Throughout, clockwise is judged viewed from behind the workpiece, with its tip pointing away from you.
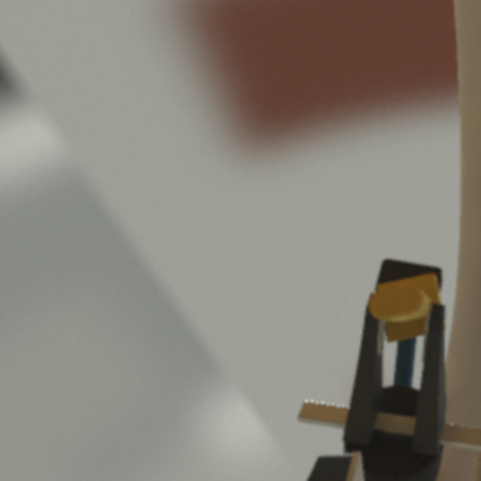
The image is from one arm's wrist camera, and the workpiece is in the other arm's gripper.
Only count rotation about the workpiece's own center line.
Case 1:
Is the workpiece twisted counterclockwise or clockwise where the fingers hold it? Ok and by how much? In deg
Clockwise, 22°

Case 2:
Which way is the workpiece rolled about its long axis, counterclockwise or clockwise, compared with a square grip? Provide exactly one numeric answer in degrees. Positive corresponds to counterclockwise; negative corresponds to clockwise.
-22

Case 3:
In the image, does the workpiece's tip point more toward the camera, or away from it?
Toward
